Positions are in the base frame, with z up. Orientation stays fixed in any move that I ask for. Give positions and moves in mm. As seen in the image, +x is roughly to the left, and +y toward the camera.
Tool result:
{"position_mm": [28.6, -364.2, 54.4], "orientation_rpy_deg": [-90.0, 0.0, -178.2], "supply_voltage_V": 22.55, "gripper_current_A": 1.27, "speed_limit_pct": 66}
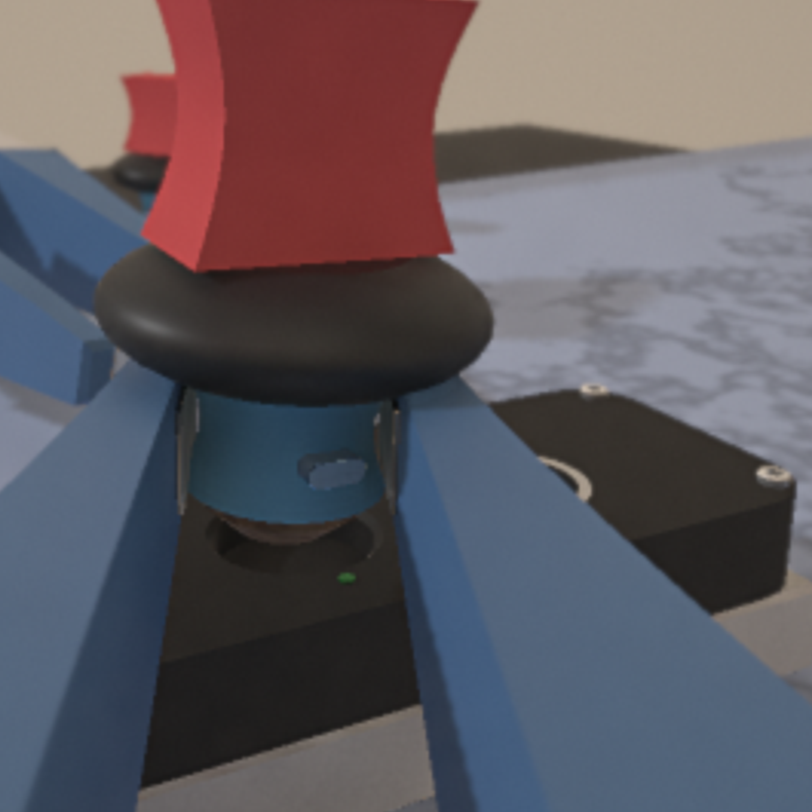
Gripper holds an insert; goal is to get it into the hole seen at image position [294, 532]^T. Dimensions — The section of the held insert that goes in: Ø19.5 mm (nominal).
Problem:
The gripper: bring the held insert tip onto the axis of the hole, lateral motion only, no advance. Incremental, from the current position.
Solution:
[-1.2, -19.2, 0.0]
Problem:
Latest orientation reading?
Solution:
[-90.0, 0.0, -178.2]
